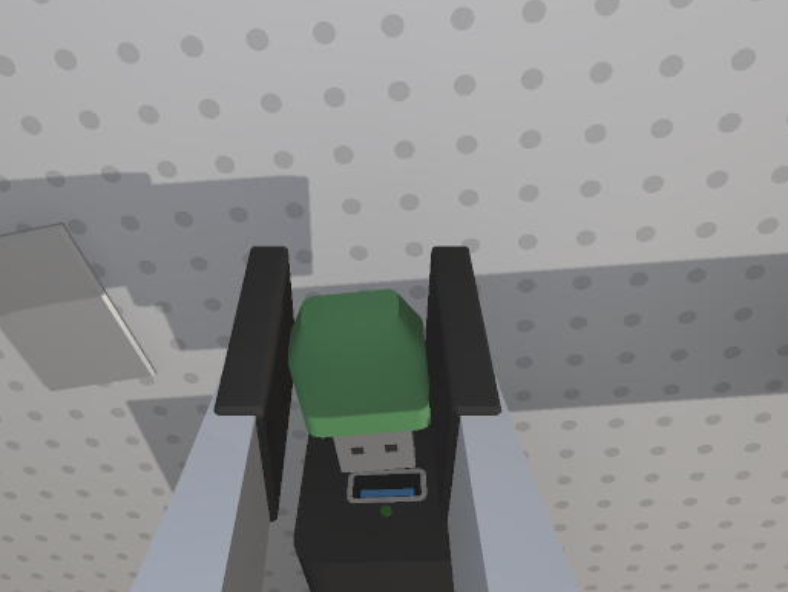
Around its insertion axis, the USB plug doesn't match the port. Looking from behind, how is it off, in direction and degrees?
Counter-clockwise by 3°
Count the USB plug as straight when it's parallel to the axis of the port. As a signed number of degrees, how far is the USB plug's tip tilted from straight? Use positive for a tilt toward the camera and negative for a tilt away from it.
-2°
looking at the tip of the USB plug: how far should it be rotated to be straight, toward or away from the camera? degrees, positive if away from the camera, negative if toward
-2°
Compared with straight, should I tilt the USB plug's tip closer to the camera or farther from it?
Closer to the camera.
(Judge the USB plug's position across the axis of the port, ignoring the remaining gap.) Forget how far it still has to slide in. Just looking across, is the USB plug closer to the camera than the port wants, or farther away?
closer
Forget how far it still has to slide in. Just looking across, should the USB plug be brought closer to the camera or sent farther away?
farther away
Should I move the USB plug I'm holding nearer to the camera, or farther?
I should move it farther.
